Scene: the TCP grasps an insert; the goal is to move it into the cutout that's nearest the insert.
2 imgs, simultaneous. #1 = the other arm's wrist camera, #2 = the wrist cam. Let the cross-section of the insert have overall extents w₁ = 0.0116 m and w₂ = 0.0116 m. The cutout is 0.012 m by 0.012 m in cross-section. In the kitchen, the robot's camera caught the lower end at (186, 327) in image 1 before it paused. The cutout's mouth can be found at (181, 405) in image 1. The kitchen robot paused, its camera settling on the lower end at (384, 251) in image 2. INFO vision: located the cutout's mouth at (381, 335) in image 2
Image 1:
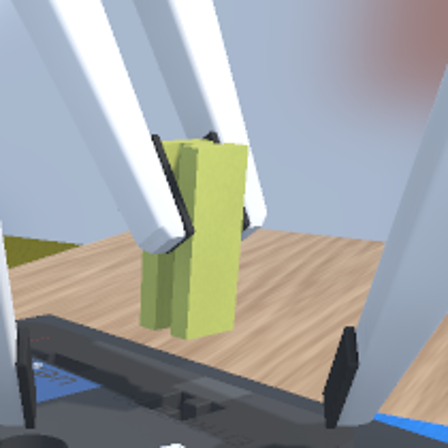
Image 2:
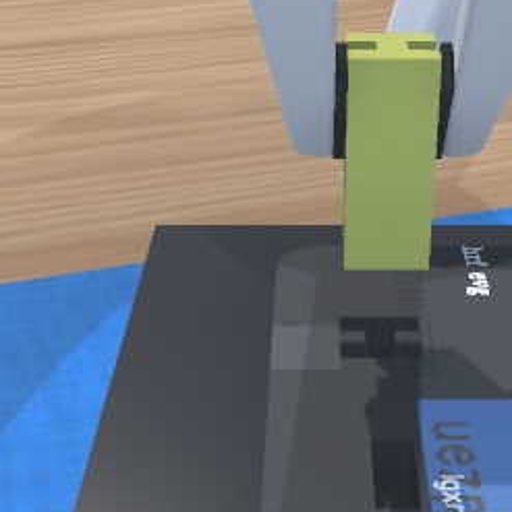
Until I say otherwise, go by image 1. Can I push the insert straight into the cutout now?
Yes. It's lined up and straight, so push it straight in.
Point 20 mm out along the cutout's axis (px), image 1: (188, 292)
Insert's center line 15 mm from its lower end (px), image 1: (191, 237)
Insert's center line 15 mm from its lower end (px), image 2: (388, 150)
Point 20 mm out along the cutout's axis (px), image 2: (385, 212)
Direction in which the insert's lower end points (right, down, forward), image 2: [0.00, 0.84, 0.54]
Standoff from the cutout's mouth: 14 mm
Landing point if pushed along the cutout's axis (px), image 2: (381, 335)
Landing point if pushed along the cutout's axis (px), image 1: (181, 405)
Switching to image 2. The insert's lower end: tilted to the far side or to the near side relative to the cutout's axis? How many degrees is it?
0°
